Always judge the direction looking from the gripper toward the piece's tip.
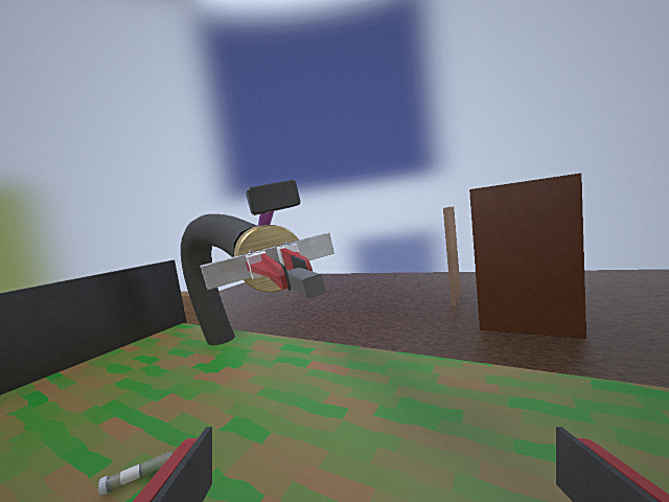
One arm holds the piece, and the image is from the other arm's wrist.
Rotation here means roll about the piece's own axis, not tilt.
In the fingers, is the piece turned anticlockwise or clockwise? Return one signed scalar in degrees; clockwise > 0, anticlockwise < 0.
0.0
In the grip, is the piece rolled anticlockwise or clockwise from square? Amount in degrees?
0.0 degrees
